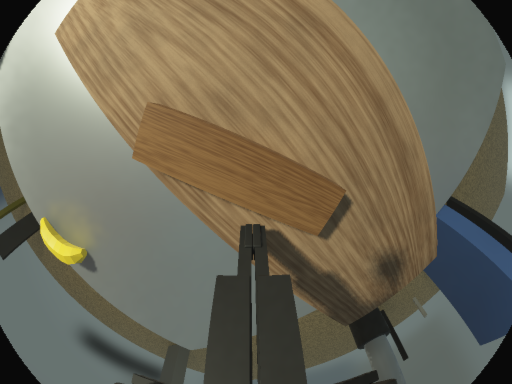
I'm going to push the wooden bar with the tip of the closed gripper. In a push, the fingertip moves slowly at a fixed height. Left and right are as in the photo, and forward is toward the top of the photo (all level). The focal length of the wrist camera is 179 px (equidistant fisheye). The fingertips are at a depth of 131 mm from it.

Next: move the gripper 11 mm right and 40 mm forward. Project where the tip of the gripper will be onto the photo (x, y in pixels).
(269, 179)

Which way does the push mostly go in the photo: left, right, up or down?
up

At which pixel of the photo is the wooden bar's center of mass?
(238, 168)

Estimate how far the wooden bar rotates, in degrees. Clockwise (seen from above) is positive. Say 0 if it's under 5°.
-20

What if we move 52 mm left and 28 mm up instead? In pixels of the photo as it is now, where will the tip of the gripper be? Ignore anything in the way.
(173, 252)
